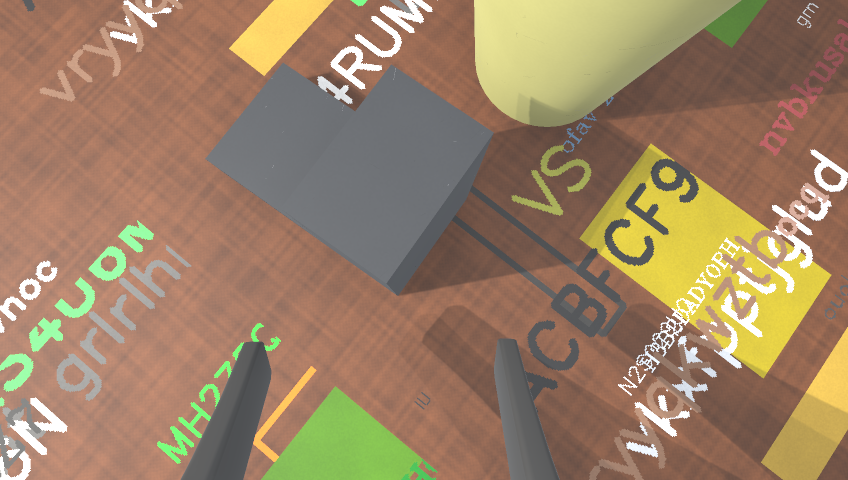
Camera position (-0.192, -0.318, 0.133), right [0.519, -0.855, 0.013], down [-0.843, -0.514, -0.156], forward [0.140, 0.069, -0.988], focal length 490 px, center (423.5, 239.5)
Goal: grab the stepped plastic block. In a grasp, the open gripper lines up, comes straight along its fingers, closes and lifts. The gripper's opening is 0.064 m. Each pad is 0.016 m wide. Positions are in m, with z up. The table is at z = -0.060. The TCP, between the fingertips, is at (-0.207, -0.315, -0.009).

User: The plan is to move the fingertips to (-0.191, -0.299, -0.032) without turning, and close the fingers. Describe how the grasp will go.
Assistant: It slips out as the fingers close.

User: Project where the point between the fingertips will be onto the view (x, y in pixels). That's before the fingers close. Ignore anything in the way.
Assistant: (371, 284)
